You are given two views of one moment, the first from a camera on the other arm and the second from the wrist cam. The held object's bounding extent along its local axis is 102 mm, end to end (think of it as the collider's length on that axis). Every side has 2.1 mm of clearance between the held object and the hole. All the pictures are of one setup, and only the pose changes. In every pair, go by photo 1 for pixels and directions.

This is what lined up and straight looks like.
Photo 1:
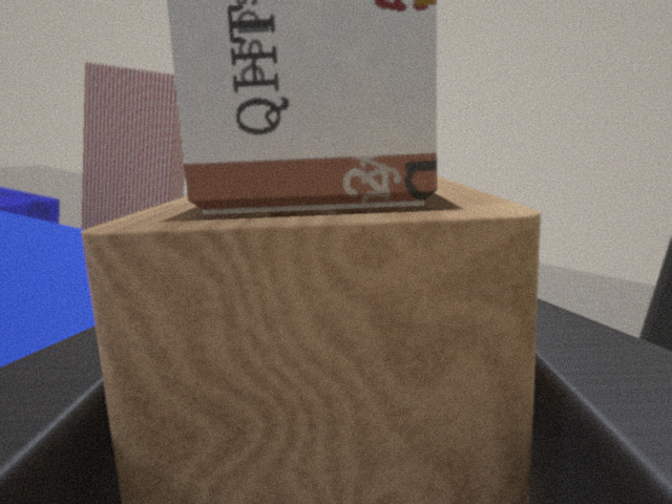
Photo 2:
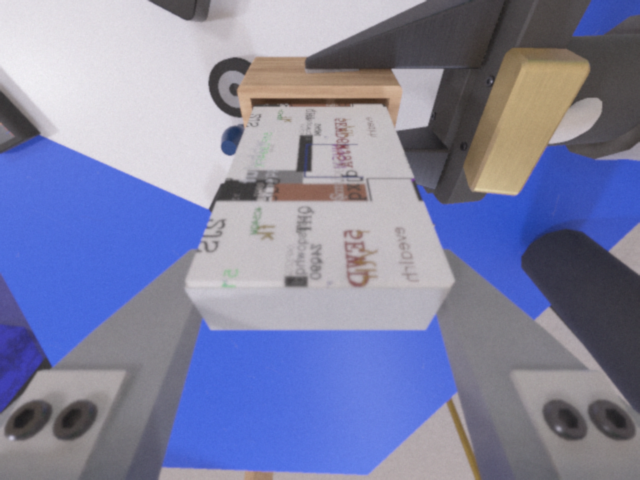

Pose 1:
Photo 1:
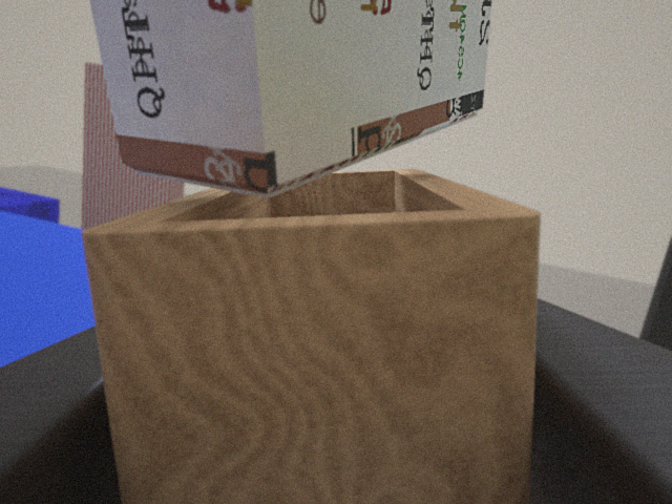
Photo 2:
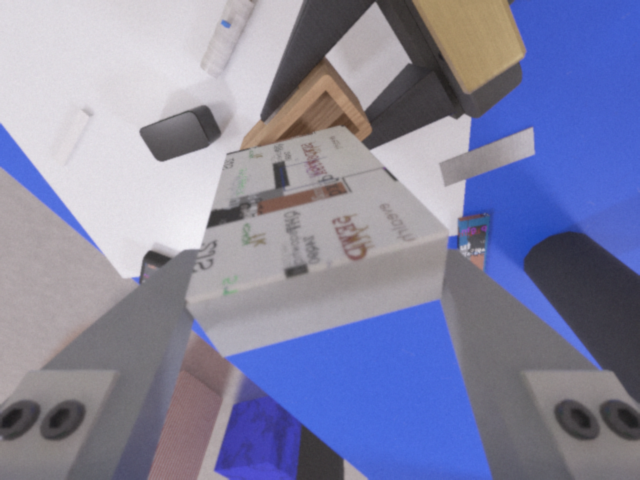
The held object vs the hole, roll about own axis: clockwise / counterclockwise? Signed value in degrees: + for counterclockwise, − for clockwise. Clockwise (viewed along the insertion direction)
-33

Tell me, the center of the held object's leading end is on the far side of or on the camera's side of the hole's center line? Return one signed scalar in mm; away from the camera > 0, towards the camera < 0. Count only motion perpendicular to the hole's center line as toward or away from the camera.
2.9
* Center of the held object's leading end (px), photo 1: (342,138)

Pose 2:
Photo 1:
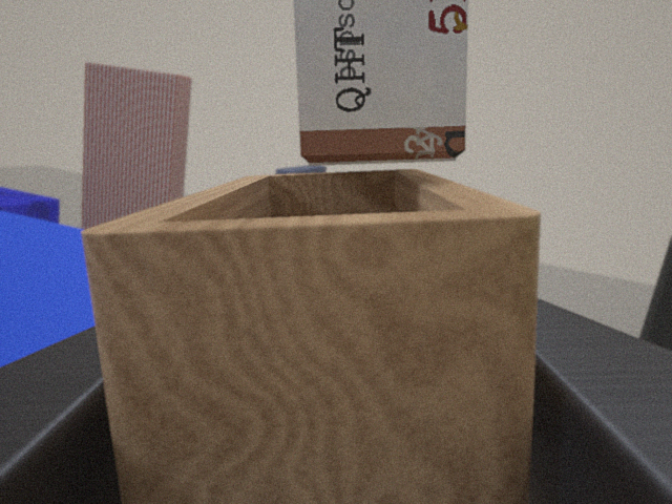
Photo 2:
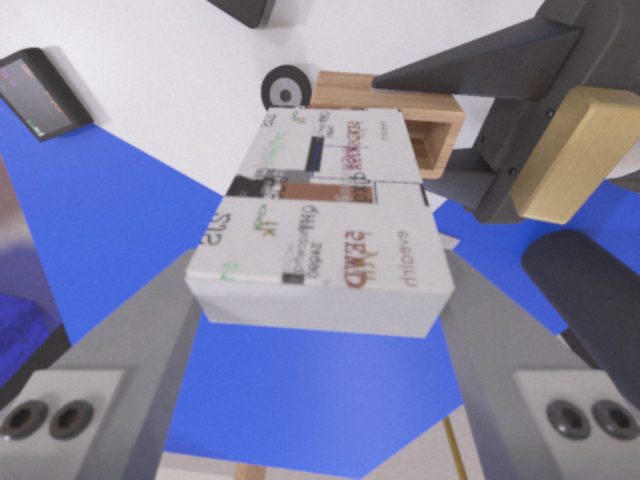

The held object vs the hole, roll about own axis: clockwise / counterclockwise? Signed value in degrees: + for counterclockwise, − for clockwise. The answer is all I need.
3

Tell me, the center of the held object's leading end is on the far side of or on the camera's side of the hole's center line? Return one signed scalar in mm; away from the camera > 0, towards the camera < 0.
24.8
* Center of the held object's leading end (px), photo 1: (365,158)

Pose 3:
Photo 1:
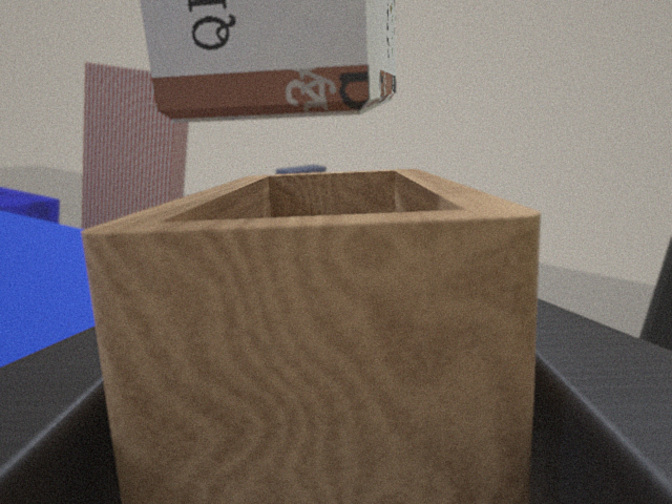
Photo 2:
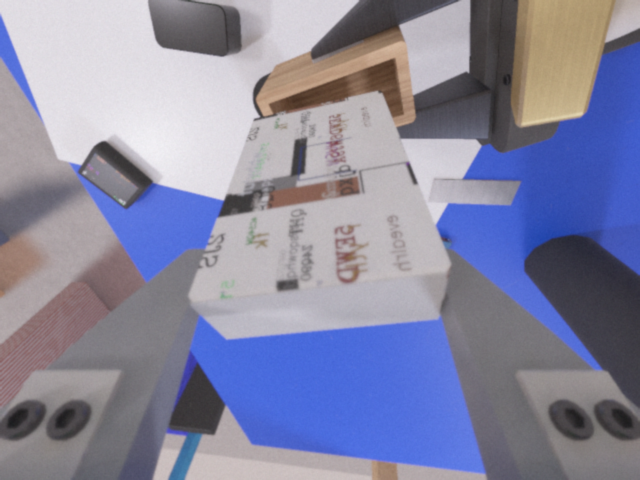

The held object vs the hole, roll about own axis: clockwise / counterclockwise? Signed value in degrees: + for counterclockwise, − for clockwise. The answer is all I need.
-8

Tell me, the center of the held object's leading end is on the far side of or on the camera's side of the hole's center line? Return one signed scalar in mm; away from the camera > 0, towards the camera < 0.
7.7
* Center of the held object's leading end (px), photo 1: (316,107)

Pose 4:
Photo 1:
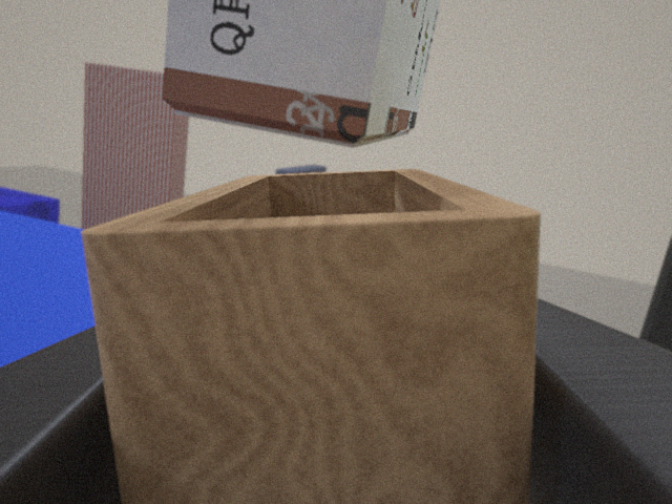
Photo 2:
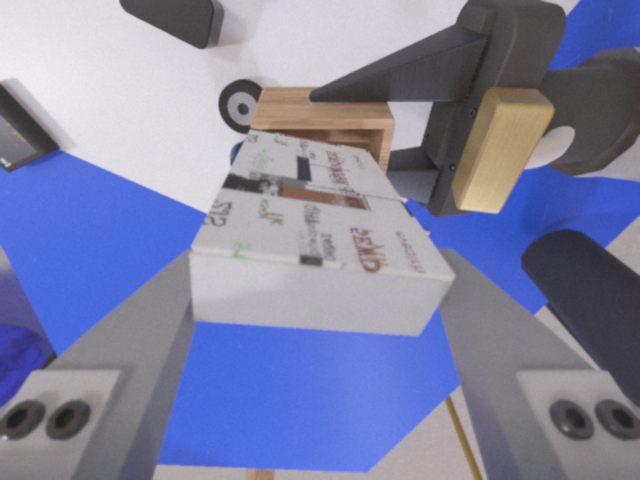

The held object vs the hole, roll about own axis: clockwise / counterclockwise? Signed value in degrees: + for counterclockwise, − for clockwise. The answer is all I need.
-12

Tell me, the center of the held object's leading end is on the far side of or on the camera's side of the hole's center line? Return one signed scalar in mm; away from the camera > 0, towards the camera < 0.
8.3
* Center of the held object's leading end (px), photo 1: (327,127)

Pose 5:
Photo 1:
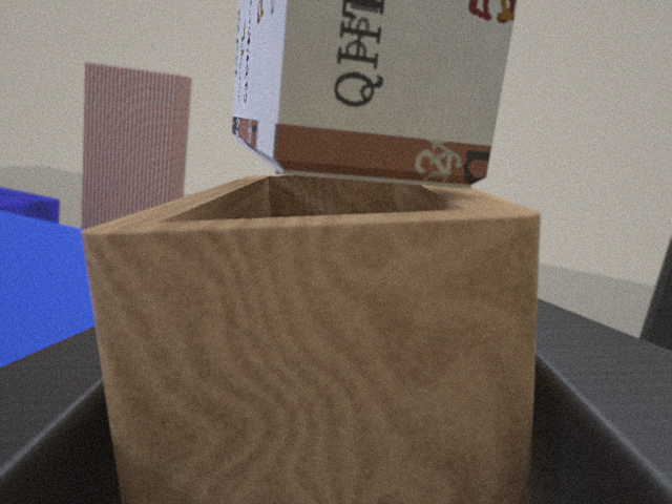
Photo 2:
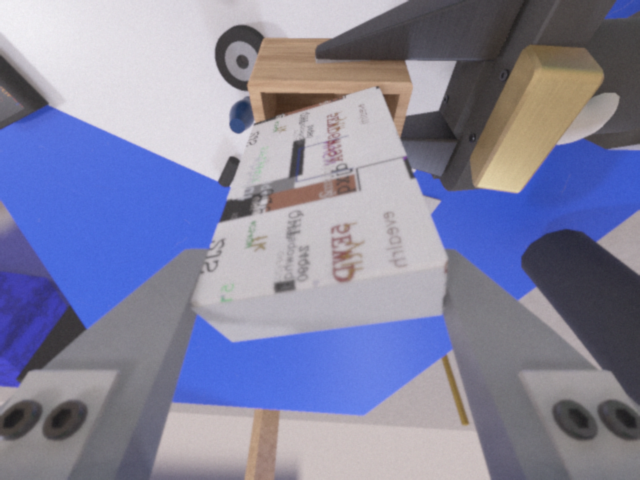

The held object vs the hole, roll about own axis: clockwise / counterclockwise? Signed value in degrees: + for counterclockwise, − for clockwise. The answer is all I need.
16

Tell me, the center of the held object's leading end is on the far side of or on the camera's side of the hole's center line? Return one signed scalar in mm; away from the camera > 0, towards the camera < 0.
4.4
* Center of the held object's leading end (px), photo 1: (317,157)
